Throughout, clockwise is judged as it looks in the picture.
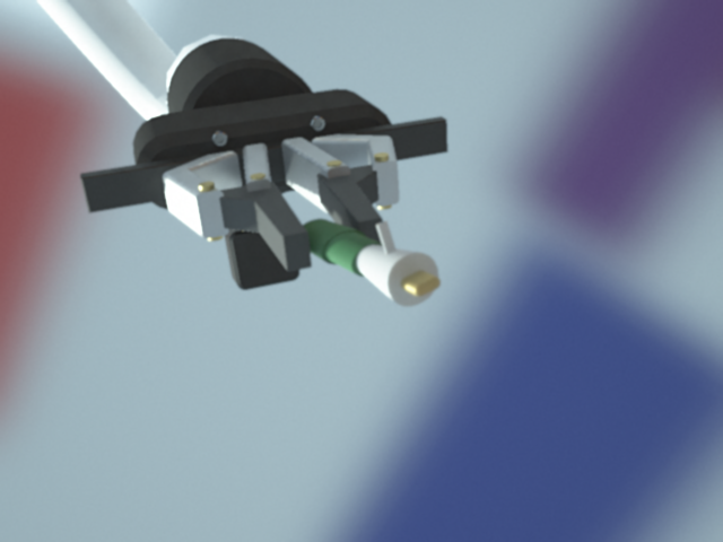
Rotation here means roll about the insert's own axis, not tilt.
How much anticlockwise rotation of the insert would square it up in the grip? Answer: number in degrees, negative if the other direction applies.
-11

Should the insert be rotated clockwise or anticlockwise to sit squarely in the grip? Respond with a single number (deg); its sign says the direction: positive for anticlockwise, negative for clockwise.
-11
